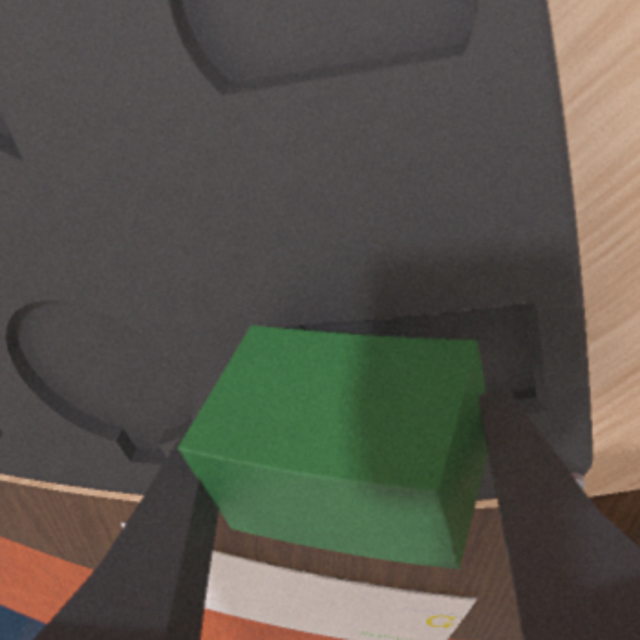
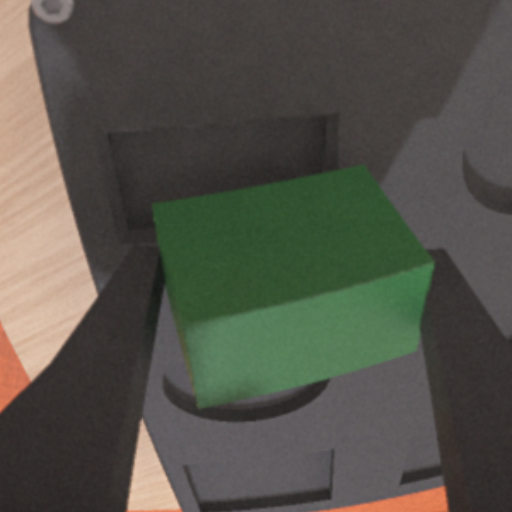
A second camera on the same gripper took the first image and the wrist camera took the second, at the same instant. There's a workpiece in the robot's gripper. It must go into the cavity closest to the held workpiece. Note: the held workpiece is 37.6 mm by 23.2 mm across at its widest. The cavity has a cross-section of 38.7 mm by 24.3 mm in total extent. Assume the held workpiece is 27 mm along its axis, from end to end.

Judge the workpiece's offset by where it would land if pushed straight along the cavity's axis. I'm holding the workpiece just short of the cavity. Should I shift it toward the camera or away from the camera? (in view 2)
I should shift it toward the camera.

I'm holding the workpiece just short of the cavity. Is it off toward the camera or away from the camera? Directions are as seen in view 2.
It's off away from the camera.

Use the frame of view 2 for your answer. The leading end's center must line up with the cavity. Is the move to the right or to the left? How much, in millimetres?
6.1 mm left

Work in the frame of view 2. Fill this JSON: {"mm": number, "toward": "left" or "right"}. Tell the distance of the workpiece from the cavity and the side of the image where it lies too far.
{"mm": 6.1, "toward": "right"}

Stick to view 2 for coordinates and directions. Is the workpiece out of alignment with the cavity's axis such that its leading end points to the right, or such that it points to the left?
left

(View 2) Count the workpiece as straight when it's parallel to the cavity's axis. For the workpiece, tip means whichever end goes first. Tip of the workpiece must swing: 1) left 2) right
2

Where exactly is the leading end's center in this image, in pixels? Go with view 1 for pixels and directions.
(372, 381)

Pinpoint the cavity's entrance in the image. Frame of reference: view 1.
(420, 373)

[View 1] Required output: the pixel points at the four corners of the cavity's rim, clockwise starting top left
(296, 333), (524, 311), (537, 405), (333, 421)

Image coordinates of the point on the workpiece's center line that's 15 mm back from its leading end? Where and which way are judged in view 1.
(344, 453)

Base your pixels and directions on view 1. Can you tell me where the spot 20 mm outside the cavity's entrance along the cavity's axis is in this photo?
(411, 464)

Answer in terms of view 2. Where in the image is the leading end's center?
(263, 232)

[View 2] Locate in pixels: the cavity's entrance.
(222, 184)

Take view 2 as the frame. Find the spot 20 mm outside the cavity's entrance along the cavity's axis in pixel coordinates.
(230, 264)

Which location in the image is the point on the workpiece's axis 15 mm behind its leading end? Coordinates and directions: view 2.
(289, 291)

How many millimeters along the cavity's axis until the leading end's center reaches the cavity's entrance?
7.1 mm

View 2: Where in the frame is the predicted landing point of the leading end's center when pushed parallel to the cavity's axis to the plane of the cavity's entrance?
(258, 206)

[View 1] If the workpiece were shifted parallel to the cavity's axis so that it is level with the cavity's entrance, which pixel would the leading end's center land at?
(377, 351)

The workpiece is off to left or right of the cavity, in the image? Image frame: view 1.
Left

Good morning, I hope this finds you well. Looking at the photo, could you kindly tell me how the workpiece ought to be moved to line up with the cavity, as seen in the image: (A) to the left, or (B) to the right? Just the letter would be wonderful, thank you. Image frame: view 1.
B
